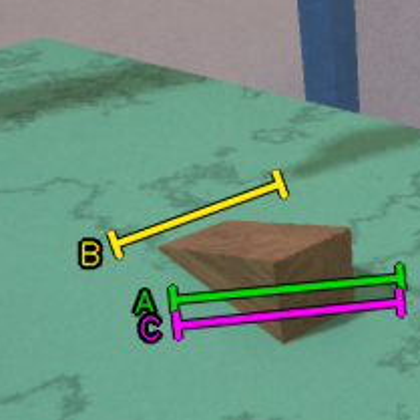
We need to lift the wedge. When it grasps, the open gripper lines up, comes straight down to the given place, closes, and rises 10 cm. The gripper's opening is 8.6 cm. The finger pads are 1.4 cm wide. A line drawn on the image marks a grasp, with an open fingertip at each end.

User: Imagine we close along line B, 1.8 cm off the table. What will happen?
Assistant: The fingers miss it, and close on air.
